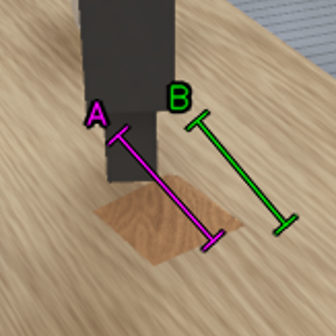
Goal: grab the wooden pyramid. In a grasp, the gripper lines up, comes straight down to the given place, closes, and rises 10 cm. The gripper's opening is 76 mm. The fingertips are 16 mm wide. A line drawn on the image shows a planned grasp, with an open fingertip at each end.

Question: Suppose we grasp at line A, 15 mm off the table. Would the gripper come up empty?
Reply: Yes.
